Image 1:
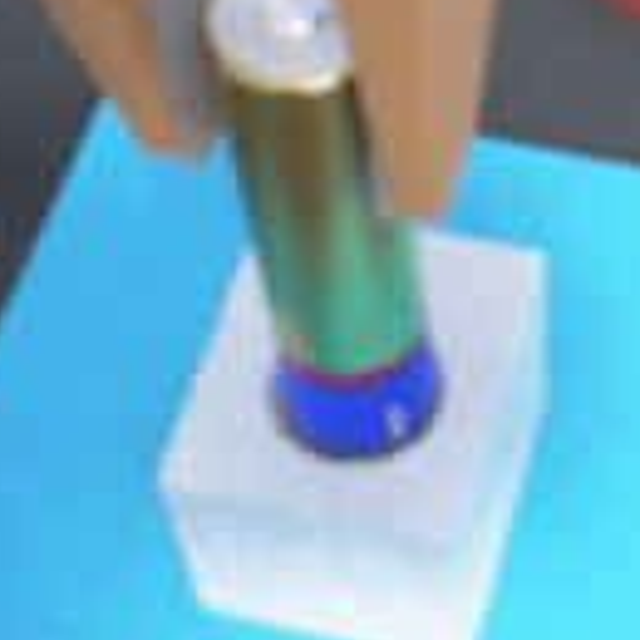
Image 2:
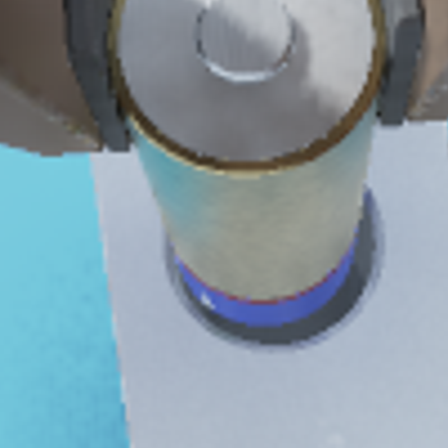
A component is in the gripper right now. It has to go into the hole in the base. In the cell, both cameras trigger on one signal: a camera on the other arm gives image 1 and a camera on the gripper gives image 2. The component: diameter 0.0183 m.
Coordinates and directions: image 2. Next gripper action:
It's lined up and straight, so push it straight in.
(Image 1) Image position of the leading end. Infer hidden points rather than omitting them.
(360, 383)
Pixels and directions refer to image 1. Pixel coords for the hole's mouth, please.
(356, 387)
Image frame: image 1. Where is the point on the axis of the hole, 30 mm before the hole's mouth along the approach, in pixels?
(331, 242)
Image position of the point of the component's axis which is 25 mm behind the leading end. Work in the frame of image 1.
(340, 263)
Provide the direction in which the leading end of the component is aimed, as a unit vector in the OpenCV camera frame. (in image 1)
[-0.01, 0.49, 0.87]
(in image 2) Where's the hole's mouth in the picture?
(273, 242)
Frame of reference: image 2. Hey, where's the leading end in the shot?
(264, 236)
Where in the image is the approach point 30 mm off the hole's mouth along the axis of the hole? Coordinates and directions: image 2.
(268, 173)
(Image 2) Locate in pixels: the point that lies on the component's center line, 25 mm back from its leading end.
(258, 179)
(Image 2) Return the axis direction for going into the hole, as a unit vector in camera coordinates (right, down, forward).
[0.09, 0.25, 0.96]
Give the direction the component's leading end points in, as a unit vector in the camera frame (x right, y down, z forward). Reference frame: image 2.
[0.09, 0.25, 0.96]
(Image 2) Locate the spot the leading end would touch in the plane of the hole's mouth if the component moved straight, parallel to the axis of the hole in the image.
(264, 239)
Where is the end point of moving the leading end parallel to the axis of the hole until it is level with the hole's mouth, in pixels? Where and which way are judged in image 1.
(362, 391)
